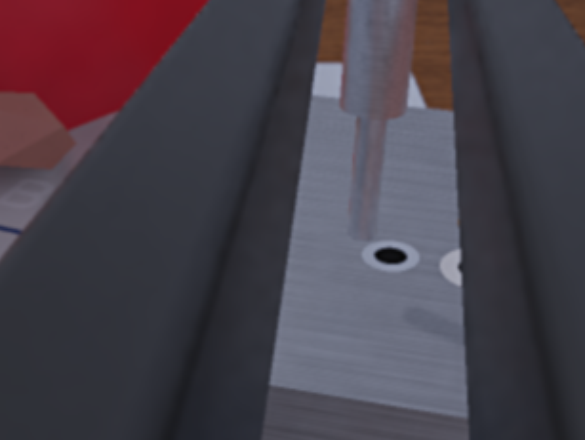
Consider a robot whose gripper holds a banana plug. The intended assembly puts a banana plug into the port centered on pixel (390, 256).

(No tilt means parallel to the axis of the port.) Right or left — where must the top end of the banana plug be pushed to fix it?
It must be pushed to the left.

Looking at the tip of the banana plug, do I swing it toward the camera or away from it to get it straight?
Away

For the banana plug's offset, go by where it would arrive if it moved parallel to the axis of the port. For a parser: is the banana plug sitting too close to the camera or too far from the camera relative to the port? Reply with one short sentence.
It is too close to the camera.

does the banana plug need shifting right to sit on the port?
yes

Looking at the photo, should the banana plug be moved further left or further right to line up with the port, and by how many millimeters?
Further right, 4 mm
